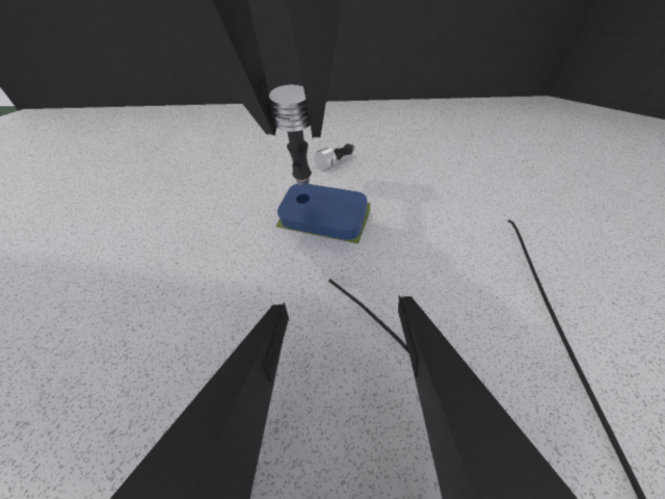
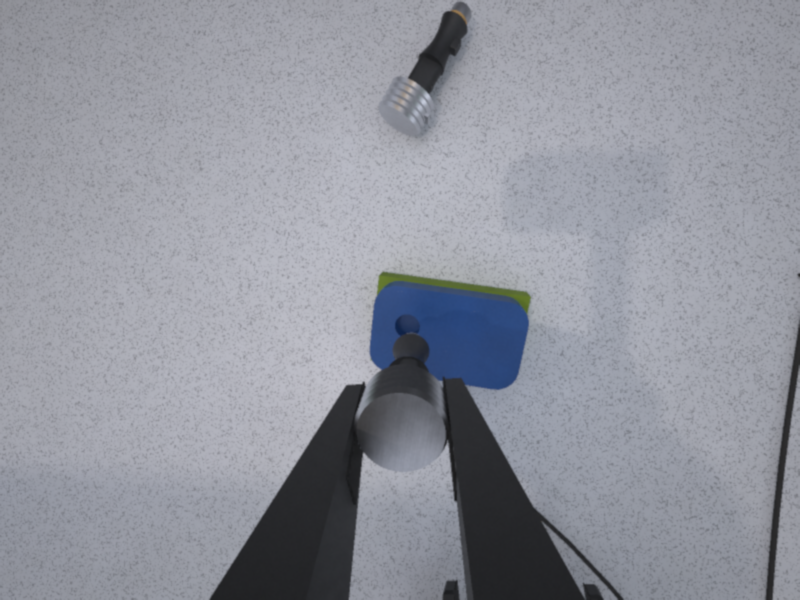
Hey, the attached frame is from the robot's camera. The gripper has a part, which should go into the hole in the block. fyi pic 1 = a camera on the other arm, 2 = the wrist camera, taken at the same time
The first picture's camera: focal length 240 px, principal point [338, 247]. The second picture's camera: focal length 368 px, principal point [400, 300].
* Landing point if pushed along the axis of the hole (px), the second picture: [416, 328]
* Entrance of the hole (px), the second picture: [407, 326]

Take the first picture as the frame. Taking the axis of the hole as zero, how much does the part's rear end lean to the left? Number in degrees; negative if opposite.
-3
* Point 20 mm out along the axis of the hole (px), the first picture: [298, 181]
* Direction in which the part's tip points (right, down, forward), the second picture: [0.08, -0.24, 0.97]
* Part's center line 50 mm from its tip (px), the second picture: [404, 401]

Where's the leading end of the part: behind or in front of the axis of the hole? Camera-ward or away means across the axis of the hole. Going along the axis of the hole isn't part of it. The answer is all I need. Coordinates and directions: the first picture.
In front

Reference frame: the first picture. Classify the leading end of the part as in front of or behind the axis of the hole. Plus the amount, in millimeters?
In front, 3 mm
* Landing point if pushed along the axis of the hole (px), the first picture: [307, 199]
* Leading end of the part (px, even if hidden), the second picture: [411, 344]

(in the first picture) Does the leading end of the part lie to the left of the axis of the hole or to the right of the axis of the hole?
Right
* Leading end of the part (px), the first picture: [303, 181]
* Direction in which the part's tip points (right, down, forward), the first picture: [0.00, 0.55, 0.84]
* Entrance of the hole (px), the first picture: [302, 198]
